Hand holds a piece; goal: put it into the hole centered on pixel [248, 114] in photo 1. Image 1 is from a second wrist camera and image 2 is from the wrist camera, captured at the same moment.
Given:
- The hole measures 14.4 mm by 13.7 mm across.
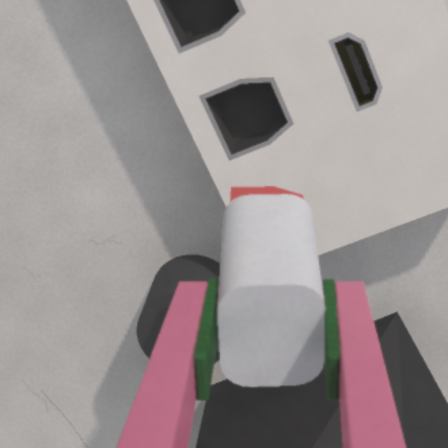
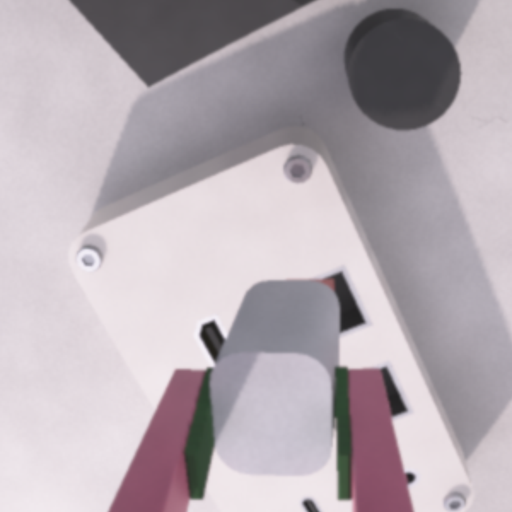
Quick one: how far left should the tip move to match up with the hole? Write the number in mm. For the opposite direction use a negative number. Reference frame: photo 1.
7.5

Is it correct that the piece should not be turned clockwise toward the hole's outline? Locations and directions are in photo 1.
Yes

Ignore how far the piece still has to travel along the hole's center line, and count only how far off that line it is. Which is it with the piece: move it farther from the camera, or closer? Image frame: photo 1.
Move it closer to the camera, 11.5 mm.

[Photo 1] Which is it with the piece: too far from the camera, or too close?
Too far from the camera, 11.5 mm.

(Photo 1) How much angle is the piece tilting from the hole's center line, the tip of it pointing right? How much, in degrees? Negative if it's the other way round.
-4.8

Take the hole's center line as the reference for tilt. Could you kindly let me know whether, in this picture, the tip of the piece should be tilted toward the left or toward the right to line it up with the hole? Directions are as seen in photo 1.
The tip should be tilted toward the right.

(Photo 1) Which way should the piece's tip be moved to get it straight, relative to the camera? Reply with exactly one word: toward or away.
away

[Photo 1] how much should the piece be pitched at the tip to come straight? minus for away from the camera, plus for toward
-5.1°

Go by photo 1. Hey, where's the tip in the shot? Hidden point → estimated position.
(267,215)

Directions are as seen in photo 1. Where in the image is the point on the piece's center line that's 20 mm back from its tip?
(269,270)

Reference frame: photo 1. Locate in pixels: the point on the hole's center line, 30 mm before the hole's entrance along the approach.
(237,159)

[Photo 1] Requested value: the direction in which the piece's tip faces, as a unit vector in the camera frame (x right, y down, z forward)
[-0.05, -0.48, 0.88]

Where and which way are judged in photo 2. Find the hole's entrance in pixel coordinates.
(323,309)

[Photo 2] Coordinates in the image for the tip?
(296,312)

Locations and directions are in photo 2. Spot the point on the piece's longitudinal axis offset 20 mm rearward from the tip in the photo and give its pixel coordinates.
(285,358)

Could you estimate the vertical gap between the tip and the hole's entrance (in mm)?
26.3

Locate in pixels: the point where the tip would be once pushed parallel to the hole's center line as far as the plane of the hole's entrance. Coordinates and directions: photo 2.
(298,255)

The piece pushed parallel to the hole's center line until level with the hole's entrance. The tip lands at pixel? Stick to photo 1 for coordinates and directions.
(273,170)
